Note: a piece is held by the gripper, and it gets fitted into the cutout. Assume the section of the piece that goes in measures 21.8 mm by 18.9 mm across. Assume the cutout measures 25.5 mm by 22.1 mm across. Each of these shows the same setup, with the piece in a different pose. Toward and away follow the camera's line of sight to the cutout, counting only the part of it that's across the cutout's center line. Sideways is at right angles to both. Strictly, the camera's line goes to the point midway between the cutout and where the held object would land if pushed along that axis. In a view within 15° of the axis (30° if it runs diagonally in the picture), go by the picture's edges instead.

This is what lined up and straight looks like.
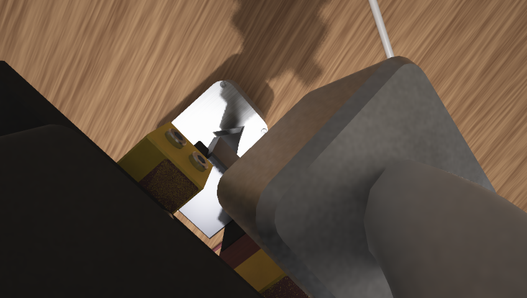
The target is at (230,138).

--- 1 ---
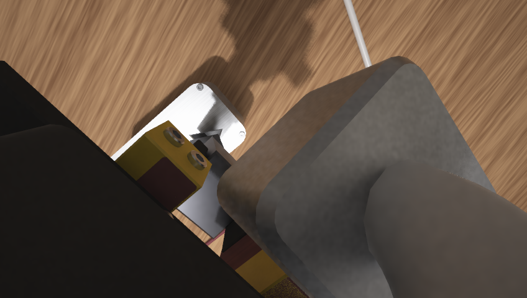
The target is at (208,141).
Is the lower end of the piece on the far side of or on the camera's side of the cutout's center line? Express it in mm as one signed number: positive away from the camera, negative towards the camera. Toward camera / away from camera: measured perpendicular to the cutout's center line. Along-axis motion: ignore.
-0.6
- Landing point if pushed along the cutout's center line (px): (208,140)

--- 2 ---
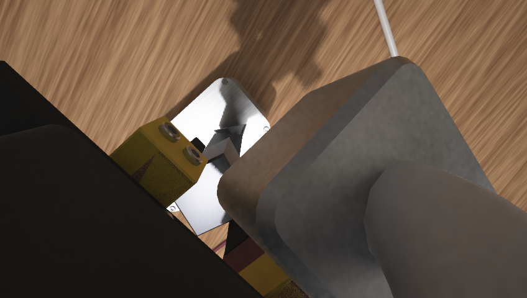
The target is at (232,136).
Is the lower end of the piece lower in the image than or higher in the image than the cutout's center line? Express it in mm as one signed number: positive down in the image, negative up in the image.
+1.8
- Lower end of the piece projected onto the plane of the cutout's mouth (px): (229,138)

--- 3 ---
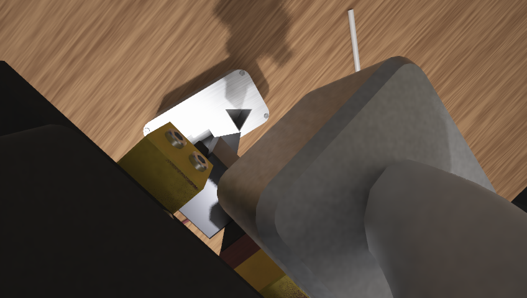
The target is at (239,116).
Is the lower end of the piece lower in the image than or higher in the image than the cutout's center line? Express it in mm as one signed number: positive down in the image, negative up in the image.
+7.7
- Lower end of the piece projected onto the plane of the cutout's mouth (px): (223,125)

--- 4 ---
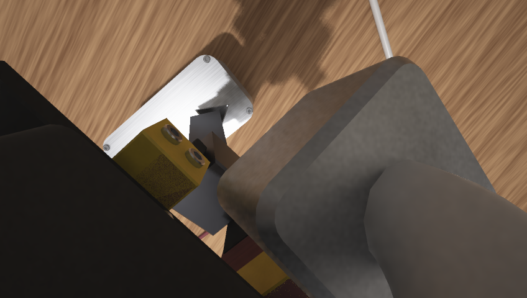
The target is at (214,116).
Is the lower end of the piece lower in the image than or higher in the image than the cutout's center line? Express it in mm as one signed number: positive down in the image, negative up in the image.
+1.1
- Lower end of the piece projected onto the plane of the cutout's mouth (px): (209,118)
